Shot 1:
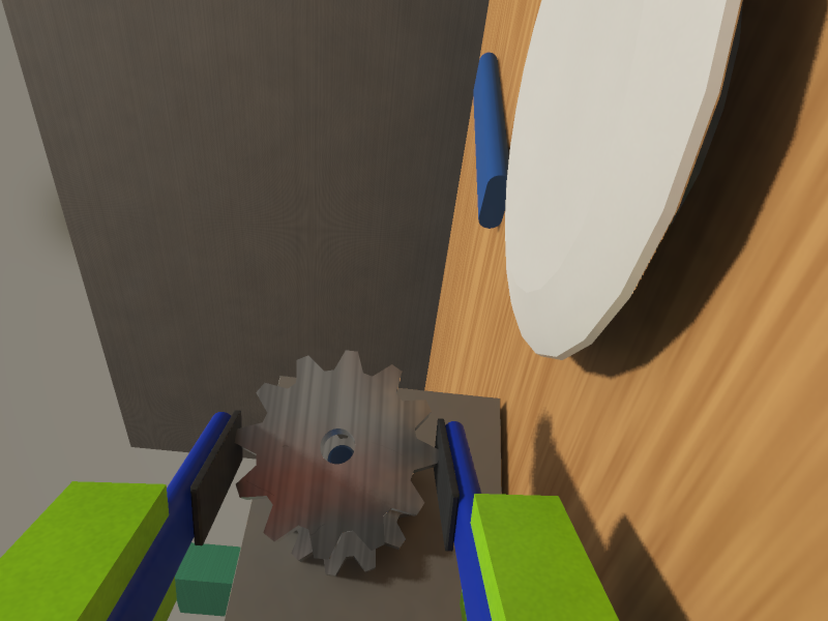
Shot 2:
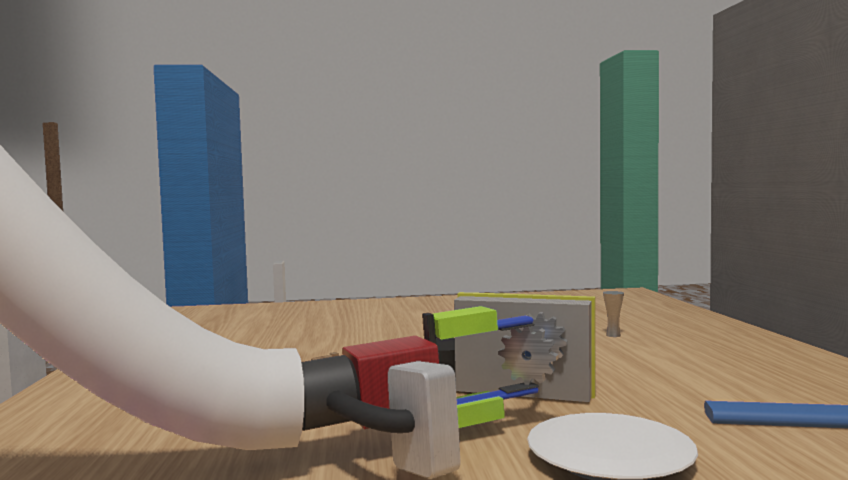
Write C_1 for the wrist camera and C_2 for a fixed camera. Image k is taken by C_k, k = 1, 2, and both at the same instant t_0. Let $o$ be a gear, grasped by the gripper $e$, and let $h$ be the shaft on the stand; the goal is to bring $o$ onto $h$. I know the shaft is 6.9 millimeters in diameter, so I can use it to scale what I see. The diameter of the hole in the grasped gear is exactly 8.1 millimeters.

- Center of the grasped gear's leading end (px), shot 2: [529, 353]
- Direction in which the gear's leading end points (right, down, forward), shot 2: [0.44, -0.08, 0.90]
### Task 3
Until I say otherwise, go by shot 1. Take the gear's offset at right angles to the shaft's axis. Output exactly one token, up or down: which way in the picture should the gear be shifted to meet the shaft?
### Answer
down
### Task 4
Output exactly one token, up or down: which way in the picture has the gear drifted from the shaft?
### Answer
up
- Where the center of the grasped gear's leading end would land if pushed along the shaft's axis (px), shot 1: [339, 453]
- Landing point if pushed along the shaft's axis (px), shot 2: [529, 352]
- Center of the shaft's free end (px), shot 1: [341, 458]
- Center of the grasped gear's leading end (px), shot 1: [339, 450]
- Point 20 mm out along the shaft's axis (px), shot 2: [523, 359]
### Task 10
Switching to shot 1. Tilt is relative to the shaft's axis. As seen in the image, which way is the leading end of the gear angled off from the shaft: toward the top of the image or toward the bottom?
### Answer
top
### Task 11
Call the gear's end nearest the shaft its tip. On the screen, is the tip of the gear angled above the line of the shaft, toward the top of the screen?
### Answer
Yes
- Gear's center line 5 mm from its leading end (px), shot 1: [338, 447]
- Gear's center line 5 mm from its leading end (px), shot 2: [527, 354]
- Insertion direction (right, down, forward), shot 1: [-0.09, 0.51, 0.86]
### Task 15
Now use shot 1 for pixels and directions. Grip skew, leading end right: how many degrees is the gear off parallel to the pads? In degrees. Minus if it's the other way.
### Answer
0
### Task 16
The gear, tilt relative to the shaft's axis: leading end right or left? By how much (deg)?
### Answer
0°
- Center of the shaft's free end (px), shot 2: [528, 353]
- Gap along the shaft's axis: 0.003 m
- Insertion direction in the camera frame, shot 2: [0.34, -0.08, 0.94]
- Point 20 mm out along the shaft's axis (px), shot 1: [338, 434]
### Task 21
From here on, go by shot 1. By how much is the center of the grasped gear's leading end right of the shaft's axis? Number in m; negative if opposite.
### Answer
-0.001
